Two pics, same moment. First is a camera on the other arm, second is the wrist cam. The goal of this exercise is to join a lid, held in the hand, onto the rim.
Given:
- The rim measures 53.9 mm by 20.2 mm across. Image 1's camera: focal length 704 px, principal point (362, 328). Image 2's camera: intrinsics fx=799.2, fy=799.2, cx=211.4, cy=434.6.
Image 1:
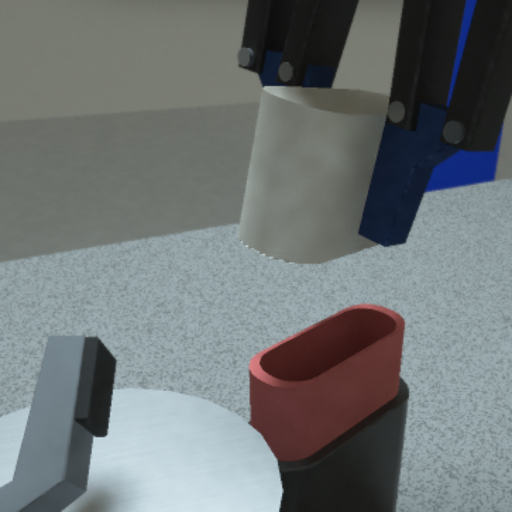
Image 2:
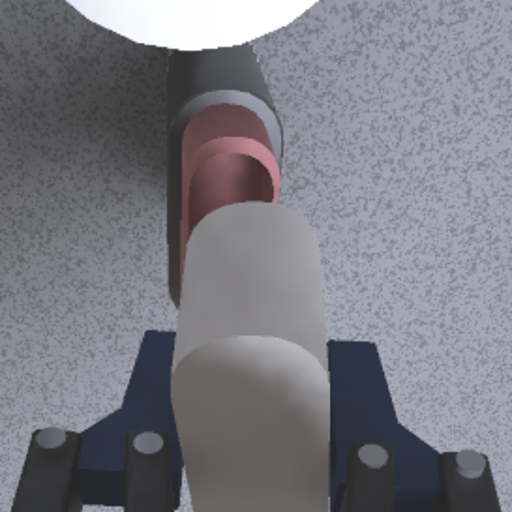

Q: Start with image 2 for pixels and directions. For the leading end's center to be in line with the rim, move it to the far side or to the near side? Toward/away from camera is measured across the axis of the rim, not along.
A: near side
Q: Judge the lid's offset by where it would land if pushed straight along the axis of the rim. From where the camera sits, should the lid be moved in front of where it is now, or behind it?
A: in front
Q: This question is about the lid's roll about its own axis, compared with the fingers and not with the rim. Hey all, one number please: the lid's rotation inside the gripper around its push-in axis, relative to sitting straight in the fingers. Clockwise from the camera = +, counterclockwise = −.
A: -7.5°
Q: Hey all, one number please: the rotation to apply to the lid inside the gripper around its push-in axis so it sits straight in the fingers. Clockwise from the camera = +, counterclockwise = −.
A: 7.5°
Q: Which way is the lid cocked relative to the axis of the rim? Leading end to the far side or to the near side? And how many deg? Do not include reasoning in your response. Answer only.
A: near side, 8.8°
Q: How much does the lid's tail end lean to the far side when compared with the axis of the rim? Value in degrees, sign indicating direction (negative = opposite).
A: 8.8
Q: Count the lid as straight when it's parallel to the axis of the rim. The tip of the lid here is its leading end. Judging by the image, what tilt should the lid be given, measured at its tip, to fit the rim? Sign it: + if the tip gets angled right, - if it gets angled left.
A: -6.6°
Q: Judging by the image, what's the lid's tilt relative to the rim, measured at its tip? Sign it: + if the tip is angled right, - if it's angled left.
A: 6.6°
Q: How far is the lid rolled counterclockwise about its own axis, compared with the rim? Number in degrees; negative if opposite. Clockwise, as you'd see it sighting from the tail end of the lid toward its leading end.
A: 7.5
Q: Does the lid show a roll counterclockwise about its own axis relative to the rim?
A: yes
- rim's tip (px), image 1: (331, 341)
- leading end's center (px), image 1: (326, 234)
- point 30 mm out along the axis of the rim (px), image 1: (336, 242)
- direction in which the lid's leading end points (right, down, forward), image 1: [-0.23, 0.88, 0.42]
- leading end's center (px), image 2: (258, 333)
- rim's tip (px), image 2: (228, 260)
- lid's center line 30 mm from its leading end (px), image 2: (257, 450)
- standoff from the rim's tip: 31 mm
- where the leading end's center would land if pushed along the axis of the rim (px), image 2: (246, 263)
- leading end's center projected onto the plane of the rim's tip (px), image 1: (322, 335)
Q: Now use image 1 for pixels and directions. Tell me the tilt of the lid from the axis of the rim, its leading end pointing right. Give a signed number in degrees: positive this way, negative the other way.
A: -10.1
